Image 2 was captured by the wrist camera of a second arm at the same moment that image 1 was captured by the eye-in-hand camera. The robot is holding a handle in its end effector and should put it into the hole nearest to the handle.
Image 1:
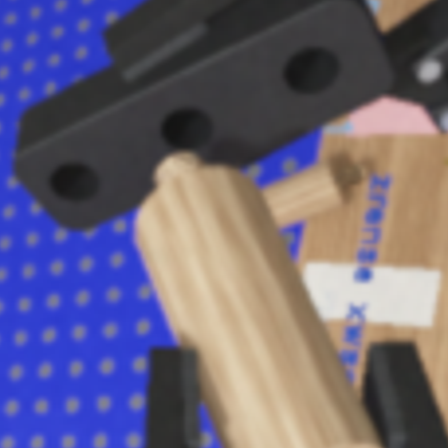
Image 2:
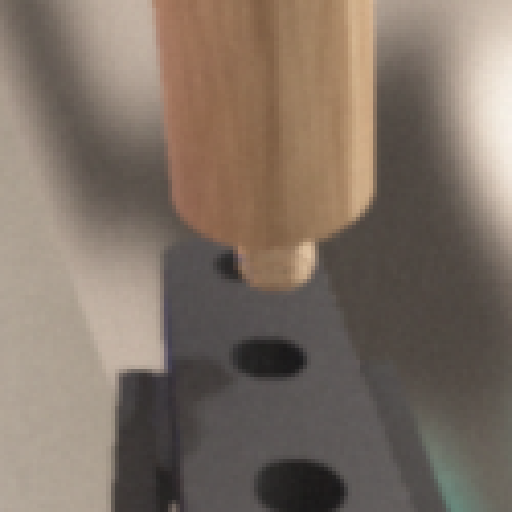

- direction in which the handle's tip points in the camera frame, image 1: [-0.27, -0.70, 0.66]
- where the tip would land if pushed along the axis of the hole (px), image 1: [177, 130]
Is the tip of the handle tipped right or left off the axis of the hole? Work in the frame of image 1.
left
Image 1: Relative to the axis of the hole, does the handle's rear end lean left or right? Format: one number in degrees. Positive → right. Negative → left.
14
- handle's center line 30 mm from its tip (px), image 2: [265, 70]
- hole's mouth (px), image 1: [187, 129]
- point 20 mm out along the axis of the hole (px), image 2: [275, 228]
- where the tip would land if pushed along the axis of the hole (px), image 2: [272, 350]
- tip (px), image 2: [276, 267]
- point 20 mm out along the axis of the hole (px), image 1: [191, 195]
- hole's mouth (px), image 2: [268, 357]
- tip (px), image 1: [179, 173]
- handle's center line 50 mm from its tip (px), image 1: [265, 369]
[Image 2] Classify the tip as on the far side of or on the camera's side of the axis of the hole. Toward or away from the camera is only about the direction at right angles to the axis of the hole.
far side
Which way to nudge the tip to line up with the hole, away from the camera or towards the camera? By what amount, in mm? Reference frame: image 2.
towards, 2 mm
